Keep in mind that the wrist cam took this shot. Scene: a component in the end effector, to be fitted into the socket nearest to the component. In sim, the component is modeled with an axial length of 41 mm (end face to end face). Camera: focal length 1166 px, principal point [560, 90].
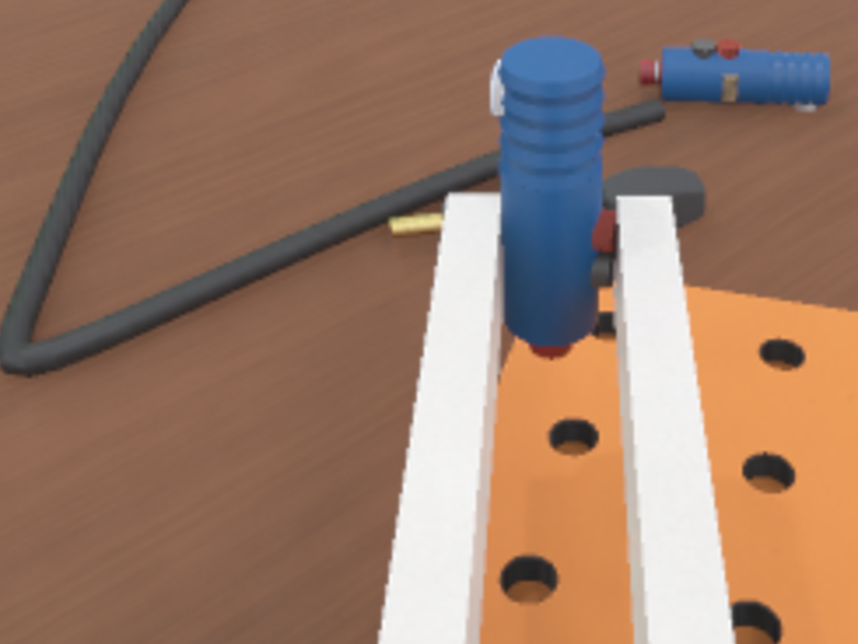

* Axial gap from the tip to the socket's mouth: 18.9 mm
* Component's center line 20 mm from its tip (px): [551, 214]
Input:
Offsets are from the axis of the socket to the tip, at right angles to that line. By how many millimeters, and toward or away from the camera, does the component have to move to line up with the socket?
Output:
3.1 mm away from the camera.
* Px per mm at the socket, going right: 7.3
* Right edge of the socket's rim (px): [597, 436]
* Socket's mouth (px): [573, 436]
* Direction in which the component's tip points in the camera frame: [0.00, 0.87, 0.48]
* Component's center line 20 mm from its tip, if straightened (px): [551, 214]
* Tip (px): [551, 345]
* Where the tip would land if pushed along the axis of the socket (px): [550, 453]
